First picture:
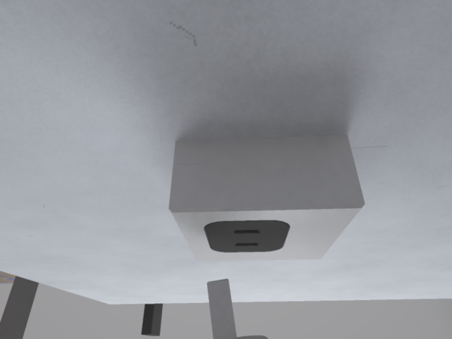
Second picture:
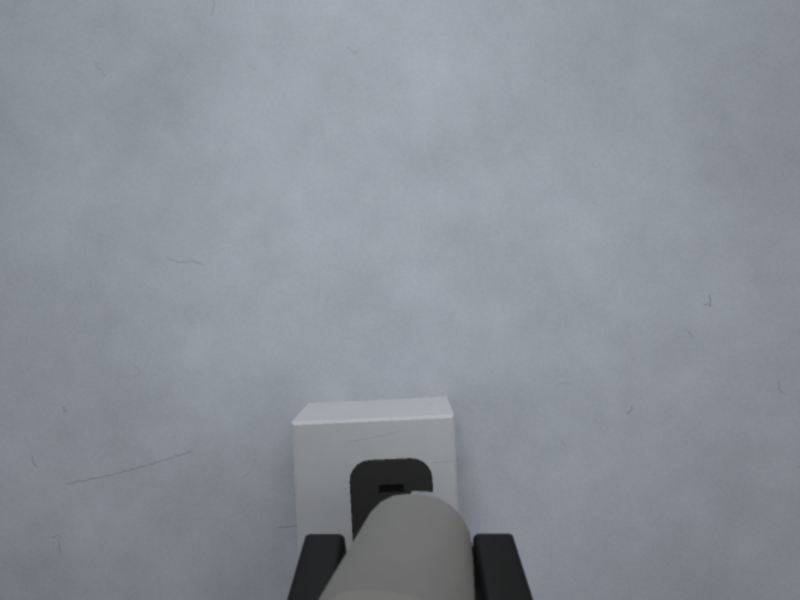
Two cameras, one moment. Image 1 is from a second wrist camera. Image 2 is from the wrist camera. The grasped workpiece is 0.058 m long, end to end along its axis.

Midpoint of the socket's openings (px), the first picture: (246, 238)
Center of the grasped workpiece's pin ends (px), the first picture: (218, 281)
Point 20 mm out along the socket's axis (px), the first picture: (249, 307)
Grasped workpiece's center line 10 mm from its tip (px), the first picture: (223, 316)
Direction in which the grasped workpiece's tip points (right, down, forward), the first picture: [-0.15, -0.91, 0.38]
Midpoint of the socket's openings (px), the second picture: (392, 510)
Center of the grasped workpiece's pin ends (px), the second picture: (423, 518)
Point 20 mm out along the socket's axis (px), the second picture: (389, 552)
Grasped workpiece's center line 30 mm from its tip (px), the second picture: (408, 579)
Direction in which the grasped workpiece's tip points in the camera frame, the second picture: [0.16, 0.13, 0.98]
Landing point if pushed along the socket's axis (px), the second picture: (422, 496)
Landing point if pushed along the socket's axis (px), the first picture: (218, 242)
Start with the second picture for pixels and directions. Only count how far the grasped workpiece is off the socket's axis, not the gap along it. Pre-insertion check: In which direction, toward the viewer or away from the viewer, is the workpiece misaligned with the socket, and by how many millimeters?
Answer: Toward the viewer, 4 mm
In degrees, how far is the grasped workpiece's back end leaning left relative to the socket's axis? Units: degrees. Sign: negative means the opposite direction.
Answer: 8
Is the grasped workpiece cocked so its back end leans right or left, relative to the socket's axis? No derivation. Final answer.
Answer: Left
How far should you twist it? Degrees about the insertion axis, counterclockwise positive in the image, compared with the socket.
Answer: +2
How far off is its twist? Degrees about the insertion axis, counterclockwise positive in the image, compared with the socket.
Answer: -2
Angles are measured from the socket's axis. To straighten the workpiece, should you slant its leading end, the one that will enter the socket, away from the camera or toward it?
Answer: toward
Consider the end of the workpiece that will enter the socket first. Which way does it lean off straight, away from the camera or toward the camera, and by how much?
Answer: Away from the camera, 8°
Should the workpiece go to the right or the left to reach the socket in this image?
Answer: The left
